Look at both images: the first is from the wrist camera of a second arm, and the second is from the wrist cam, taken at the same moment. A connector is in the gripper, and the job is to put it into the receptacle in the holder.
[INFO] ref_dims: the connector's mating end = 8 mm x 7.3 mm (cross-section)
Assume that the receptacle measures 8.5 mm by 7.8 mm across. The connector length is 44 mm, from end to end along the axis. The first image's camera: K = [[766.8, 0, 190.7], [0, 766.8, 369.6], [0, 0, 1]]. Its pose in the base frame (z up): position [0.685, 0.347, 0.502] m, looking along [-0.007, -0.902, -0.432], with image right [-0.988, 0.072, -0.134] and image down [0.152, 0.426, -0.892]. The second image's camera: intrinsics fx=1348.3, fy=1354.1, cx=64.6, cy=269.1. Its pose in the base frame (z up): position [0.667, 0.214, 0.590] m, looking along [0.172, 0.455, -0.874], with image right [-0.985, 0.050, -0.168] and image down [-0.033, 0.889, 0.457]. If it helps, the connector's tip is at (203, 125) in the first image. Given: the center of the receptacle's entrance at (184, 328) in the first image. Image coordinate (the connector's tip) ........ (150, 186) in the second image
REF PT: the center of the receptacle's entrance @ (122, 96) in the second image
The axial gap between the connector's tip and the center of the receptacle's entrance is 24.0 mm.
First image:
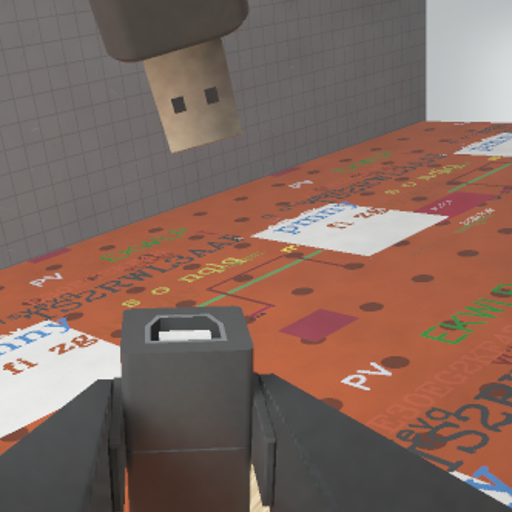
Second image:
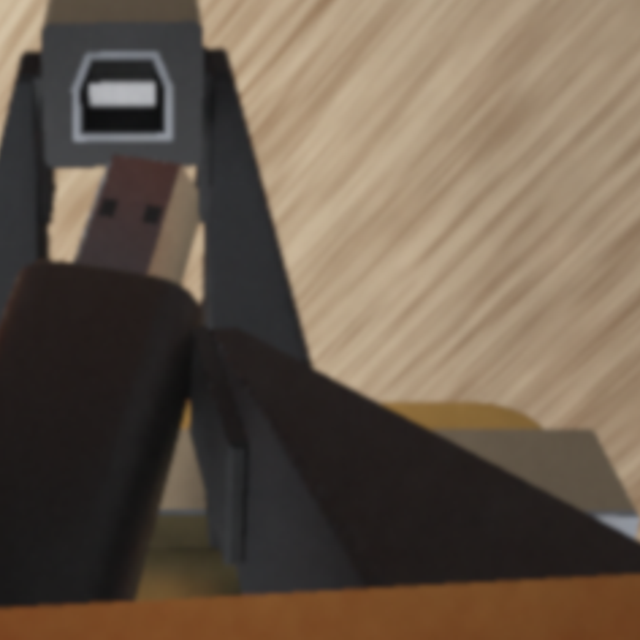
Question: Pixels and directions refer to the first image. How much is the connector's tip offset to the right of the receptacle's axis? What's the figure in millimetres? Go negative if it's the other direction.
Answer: 2.5
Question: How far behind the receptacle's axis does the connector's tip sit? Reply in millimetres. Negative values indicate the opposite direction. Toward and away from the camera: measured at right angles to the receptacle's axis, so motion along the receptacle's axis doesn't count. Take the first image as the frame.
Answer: 0.9
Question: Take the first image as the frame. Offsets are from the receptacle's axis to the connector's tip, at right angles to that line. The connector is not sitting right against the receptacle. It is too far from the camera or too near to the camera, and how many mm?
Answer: Too far from the camera, by 0.9 mm.
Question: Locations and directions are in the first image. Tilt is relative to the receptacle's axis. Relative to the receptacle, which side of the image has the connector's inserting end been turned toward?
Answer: Right
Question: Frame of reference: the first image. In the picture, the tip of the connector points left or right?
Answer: right
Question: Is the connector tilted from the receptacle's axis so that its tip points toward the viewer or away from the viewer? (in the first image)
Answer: Away
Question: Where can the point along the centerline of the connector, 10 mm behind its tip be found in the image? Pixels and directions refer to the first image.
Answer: (181, 44)
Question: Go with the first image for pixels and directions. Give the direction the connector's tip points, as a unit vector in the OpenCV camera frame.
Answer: [0.24, 0.59, 0.77]
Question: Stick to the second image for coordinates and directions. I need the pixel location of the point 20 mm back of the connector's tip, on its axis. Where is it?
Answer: (85, 391)
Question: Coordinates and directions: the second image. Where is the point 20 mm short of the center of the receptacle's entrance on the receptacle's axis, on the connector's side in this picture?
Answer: (120, 176)
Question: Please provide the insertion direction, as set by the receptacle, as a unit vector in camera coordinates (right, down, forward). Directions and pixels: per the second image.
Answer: [0.05, -0.45, 0.89]
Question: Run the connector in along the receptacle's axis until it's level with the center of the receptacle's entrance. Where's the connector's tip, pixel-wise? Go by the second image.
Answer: (148, 89)
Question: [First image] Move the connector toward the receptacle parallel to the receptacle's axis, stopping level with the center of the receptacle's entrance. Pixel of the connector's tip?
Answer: (204, 325)
